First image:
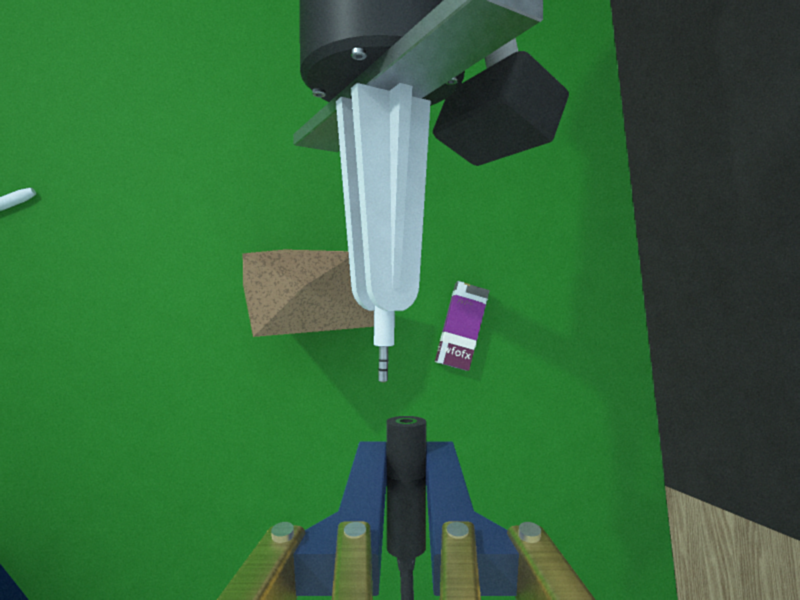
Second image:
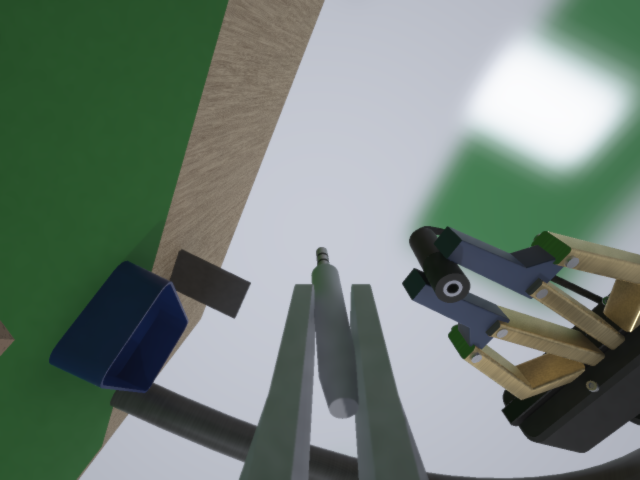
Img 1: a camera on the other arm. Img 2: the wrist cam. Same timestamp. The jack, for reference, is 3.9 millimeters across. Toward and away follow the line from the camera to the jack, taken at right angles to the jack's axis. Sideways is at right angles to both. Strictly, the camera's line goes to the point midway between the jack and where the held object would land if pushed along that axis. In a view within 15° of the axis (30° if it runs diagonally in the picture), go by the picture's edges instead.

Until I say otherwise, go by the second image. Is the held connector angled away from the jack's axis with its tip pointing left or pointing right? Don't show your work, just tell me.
left
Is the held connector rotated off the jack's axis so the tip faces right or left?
left
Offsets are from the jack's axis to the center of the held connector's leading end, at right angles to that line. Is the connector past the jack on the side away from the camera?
No
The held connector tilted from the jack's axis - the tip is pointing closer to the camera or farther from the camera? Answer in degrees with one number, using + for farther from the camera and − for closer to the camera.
-1
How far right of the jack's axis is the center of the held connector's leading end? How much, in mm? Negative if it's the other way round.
-34.2
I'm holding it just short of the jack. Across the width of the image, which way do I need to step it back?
To the right.
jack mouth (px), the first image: [406, 421]
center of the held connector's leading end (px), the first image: [383, 381]
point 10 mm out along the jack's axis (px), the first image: [406, 386]
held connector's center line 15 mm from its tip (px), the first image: [384, 341]
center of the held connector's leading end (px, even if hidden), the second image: [321, 251]
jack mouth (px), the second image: [452, 288]
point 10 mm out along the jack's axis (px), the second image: [464, 307]
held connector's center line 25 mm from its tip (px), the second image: [328, 299]
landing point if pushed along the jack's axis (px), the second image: [321, 247]
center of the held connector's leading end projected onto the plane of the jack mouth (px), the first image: [383, 388]
